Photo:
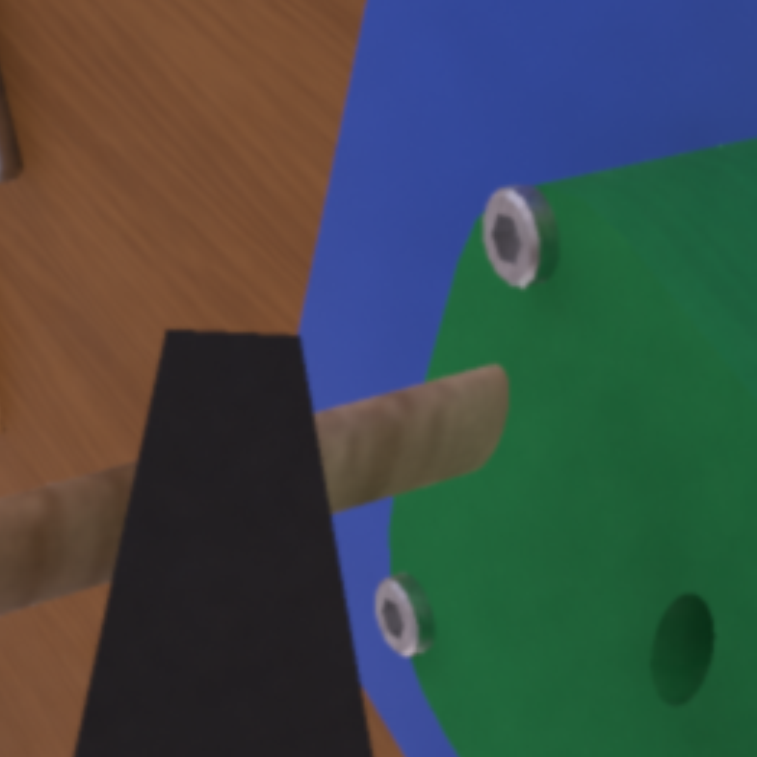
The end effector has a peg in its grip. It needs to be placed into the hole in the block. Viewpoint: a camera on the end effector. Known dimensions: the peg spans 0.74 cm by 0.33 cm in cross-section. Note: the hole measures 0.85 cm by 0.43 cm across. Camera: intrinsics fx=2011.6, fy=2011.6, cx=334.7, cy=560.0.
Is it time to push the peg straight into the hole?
No. Swing the peg's tail end 8 degrees farther from the camera, pivoting on its tip. Shift the peg 15 mm down in the image and 2 mm closer to the camera. Then slide it straight in.

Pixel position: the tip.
(481, 419)

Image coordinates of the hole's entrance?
(681, 650)

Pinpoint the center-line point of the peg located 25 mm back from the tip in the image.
(70, 537)

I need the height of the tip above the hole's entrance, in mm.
7 mm

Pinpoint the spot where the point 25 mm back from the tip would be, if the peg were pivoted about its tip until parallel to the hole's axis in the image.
(42, 537)

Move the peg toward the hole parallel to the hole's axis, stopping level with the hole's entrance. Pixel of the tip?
(584, 391)
